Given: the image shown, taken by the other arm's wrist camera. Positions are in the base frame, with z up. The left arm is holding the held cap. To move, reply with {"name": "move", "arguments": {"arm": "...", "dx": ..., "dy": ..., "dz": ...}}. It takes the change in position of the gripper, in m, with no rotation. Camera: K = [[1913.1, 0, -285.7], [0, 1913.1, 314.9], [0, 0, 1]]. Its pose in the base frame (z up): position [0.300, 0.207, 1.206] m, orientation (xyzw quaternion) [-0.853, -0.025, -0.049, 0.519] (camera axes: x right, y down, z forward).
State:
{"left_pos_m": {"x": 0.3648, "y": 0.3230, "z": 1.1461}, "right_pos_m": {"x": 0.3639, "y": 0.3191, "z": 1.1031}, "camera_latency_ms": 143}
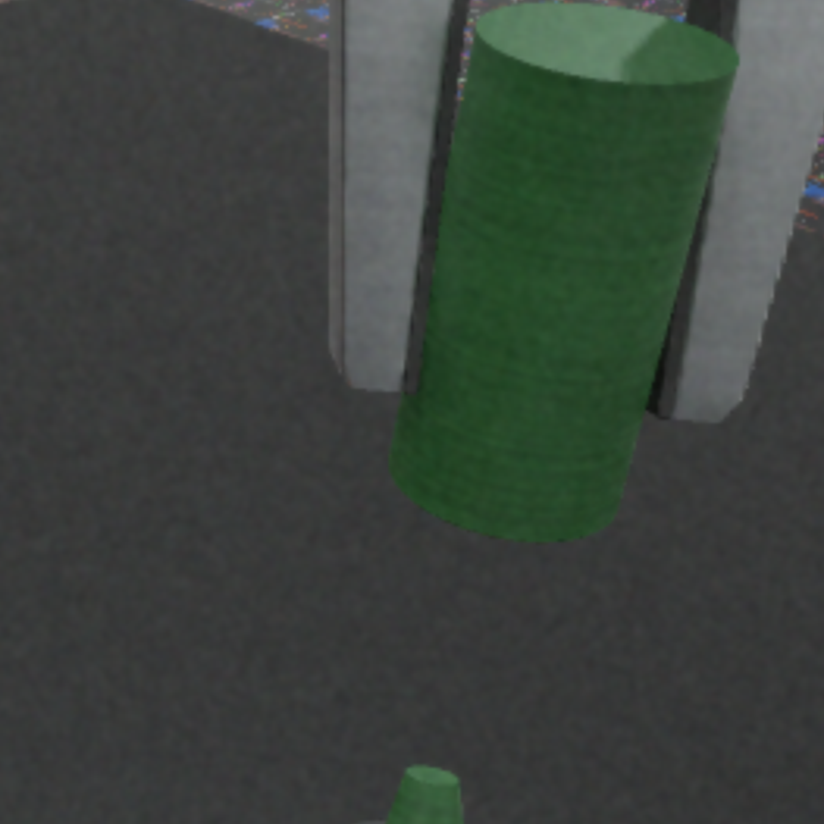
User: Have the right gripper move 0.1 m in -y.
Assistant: {"name": "move", "arguments": {"arm": "right", "dx": 0.0000, "dy": -0.1000, "dz": 0.0000}}
